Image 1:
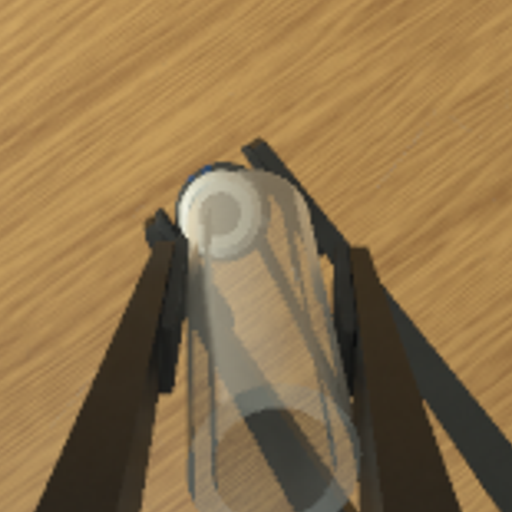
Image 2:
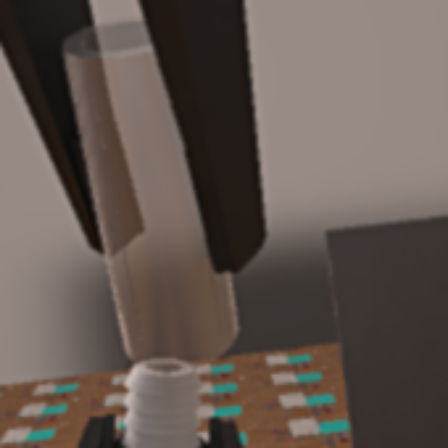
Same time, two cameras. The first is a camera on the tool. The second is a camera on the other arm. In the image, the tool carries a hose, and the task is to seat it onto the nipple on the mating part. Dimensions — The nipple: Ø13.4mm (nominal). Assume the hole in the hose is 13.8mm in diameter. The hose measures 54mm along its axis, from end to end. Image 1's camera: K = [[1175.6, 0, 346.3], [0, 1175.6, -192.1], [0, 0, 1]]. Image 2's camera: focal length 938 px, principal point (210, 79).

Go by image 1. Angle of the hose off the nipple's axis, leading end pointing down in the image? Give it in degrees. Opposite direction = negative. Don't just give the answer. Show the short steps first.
Leading end at (248, 227)
50 mm back along its center line: (272, 442)
If it were straight, that would be at (242, 244)
The difference has a component of 204.1 px down in the image
At about 9.57 px/mm, that's 204.1 / 9.57 = 21.3 mm
Its rear end leans asin(21.3 / 50) = 25° that way, so its leading end points up in the image
So: -25

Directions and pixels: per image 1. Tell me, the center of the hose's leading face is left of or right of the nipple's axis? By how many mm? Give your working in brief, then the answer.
Leading end at (248, 227), nipple at (219, 213)
Gap along the axis ≈ 6.5 mm
Pushed straight on, it lands at (248, 226)
Its miss has a component of 28.9 px right
Scale that way ≈ 6.26 px/mm
Offset = 28.9 / 6.26 = 4.6 mm
So: right, 4.6 mm

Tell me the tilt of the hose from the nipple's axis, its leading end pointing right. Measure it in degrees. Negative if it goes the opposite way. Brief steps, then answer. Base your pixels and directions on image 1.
Leading end at (248, 227)
50 mm back along its center line: (272, 442)
If it were straight, that would be at (242, 244)
The difference has a component of 34.0 px right
At about 8.8 px/mm, that's 34.0 / 8.8 = 3.9 mm
Its rear end leans asin(3.9 / 50) = 4° that way, so its leading end points left
So: -4

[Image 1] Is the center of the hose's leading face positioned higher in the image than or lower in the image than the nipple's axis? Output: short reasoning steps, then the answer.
Leading end at (248, 227), nipple at (219, 213)
Gap along the axis ≈ 6.5 mm
Pushed straight on, it lands at (248, 226)
Its miss has a component of 12.3 px down in the image
Scale that way ≈ 6.6 px/mm
Offset = 12.3 / 6.6 = 1.9 mm
So: lower

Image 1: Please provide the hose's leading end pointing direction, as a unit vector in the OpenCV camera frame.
[-0.14, -0.14, 0.98]

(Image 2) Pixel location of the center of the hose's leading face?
(181, 335)

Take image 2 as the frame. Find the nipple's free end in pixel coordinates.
(164, 367)

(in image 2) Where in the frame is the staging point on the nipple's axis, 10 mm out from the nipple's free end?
(167, 308)

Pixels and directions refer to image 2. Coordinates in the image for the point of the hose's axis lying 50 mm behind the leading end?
(131, 58)

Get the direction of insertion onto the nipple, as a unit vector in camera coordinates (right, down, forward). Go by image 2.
[-0.04, 1.00, -0.05]

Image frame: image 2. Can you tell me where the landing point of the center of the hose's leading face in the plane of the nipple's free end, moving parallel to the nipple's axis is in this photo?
(180, 374)
